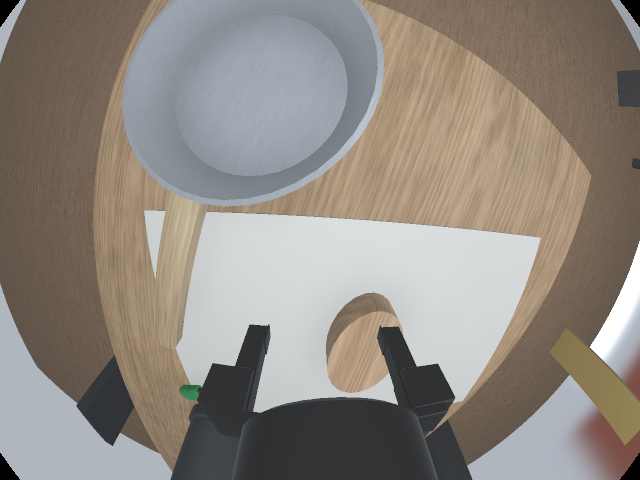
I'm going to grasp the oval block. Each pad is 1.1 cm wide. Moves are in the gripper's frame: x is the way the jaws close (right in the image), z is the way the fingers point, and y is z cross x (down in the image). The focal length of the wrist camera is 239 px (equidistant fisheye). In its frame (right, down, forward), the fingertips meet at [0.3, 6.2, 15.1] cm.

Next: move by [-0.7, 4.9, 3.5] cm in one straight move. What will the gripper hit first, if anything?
The oval block

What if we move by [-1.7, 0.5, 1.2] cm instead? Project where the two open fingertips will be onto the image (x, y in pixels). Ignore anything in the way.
[250, 323] and [350, 327]

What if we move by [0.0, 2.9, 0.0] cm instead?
[272, 359] and [371, 360]

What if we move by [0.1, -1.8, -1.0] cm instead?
[267, 318] and [388, 319]

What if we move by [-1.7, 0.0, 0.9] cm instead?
[248, 320] and [351, 324]

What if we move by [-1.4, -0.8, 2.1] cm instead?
[255, 302] and [354, 305]

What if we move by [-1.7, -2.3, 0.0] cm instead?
[241, 300] and [357, 305]

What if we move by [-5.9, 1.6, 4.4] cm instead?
[215, 306] and [295, 312]
